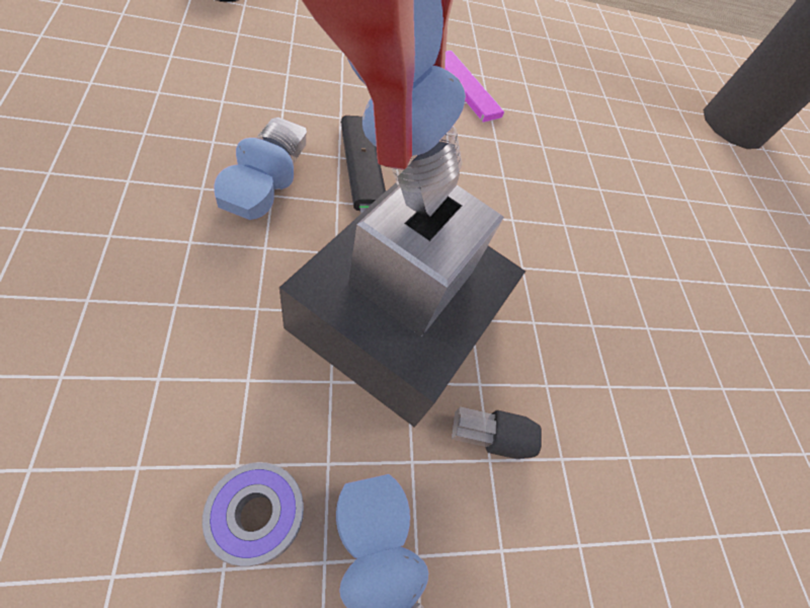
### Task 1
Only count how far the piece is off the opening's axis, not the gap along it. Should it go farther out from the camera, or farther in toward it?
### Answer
Farther in toward the camera, 4 mm.
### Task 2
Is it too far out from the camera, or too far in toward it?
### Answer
Too far out from the camera, 4 mm.
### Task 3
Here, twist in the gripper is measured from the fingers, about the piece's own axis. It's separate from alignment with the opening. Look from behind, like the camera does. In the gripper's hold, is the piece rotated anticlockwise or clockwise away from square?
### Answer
It's rotated clockwise by 20 degrees.
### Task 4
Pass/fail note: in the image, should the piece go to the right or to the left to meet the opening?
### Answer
To the right
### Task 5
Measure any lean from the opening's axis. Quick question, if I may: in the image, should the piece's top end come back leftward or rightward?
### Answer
It should come back 26° rightward.
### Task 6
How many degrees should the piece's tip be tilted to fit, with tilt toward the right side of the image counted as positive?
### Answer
-26°
